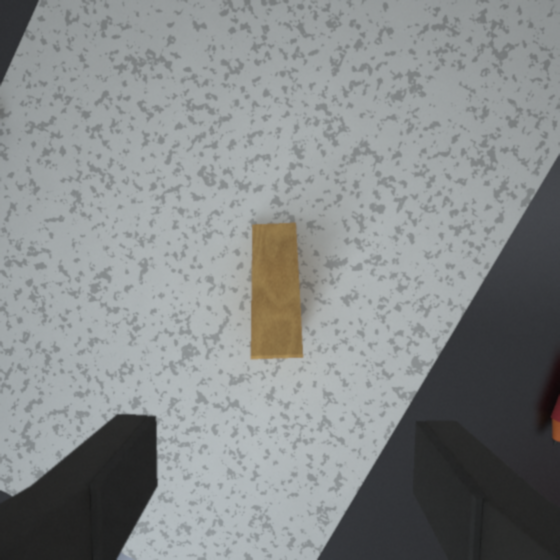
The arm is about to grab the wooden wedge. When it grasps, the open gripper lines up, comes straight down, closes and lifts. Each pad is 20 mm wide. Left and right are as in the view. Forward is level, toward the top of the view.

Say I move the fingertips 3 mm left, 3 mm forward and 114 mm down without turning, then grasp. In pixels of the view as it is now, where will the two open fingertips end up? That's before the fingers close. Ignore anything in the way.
(224, 336) and (338, 338)

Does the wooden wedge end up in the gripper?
Yes.

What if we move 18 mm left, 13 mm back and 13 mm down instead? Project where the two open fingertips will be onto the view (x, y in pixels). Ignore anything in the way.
(118, 466) and (339, 472)

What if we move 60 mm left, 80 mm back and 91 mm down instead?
(117, 492) and (240, 495)
